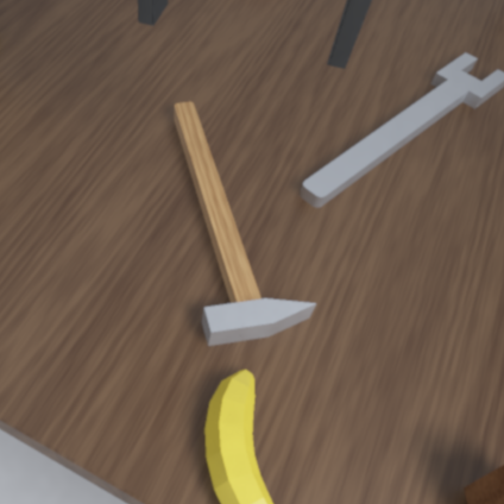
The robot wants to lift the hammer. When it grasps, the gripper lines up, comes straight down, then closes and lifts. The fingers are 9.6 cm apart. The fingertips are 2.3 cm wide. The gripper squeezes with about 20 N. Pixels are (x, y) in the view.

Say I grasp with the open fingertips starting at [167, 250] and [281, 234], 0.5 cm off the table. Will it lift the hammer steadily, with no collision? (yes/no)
yes
